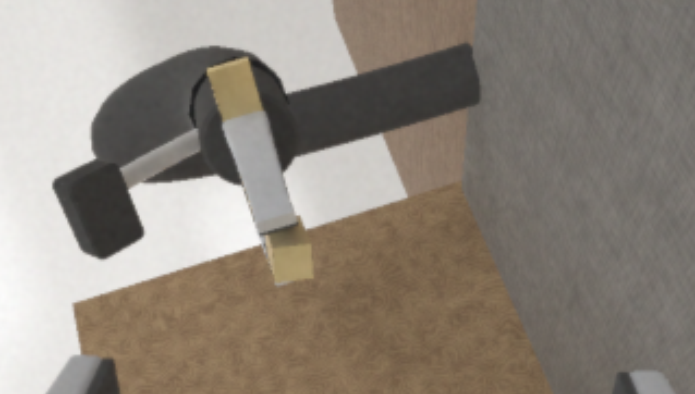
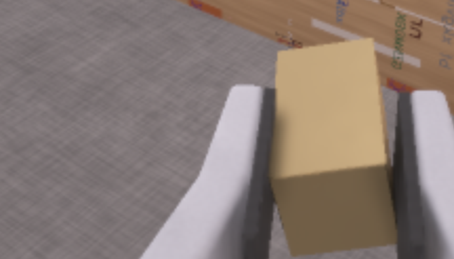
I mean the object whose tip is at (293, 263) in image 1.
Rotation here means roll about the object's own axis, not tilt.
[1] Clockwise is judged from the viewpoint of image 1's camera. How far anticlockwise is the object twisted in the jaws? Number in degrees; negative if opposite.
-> -10.5

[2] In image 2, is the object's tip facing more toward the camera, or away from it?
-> Away
